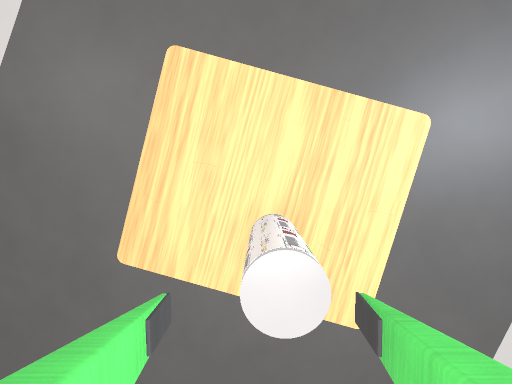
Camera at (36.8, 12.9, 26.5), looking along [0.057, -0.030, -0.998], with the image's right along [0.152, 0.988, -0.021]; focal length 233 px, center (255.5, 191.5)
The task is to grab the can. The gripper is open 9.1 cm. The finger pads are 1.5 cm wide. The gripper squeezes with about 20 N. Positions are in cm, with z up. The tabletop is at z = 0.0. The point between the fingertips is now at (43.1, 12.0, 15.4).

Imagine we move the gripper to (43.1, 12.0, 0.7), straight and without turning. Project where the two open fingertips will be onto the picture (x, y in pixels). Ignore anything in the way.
(221, 235) and (302, 234)

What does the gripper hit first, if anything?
The can
